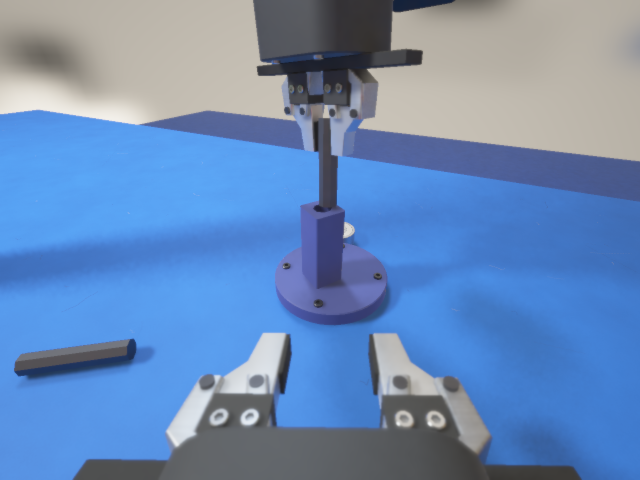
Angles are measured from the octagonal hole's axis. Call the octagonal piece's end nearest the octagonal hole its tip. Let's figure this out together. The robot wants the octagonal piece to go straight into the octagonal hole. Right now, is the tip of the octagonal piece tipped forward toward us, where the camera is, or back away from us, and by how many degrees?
Forward toward us, 9 degrees.

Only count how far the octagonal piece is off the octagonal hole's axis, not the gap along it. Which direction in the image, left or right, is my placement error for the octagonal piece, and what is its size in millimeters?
Right, 4 mm

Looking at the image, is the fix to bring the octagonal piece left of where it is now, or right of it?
The fix is to bring it left.

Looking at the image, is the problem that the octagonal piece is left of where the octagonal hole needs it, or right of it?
It's right of it.

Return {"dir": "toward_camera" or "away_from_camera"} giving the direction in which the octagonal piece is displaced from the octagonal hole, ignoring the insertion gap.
{"dir": "away_from_camera"}
